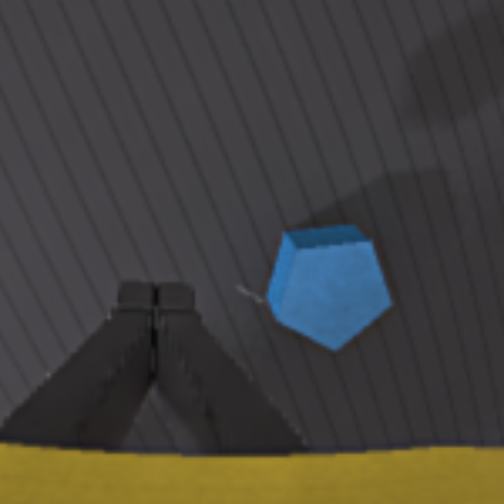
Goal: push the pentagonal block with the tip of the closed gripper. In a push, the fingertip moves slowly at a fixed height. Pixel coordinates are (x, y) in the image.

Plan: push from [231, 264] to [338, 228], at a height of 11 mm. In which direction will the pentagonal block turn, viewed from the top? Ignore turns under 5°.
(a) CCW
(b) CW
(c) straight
b
